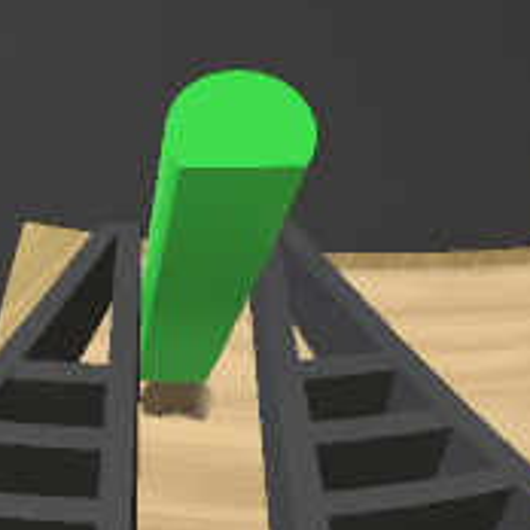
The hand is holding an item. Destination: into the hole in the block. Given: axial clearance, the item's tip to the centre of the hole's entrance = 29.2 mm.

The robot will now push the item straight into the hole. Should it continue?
No. Swing the item's upper end 3.7° to the left and 3.2° toward the top of the picture, pivoting on its tip. Turn it 7.7° clockwise, as seen from its upper end. Move the item 0.7 mm to the right and 3.0 mm toward the top of the picture. Then push it straight in.
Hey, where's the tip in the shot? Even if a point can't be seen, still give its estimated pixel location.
[171, 361]
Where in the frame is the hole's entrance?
[176, 400]
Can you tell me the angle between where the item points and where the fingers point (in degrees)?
67.6°
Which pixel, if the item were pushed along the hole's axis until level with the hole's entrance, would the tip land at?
[171, 421]
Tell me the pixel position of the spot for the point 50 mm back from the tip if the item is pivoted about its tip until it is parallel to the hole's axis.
[172, 128]
